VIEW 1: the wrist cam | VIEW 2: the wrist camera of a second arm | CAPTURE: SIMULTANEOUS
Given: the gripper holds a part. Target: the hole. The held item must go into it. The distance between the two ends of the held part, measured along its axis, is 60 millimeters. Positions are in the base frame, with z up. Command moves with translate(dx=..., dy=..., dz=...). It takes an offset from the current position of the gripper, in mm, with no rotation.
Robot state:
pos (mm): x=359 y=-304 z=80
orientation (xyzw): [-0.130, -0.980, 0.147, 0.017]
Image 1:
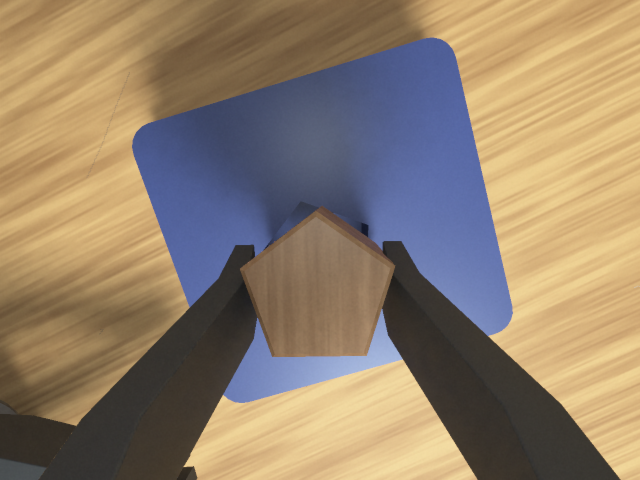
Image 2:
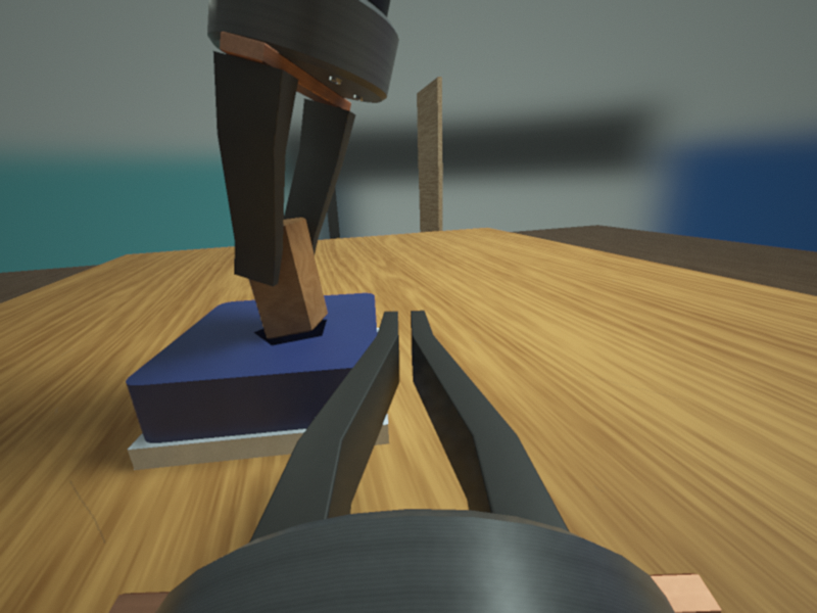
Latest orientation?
[-0.130, -0.980, 0.147, 0.017]
